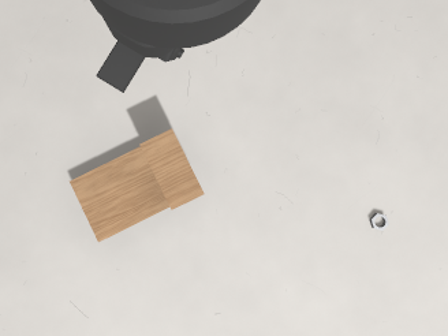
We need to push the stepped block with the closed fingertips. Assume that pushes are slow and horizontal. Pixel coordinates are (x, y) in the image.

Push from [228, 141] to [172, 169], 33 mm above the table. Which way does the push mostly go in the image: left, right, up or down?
left

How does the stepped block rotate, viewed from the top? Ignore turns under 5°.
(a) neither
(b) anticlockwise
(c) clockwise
a
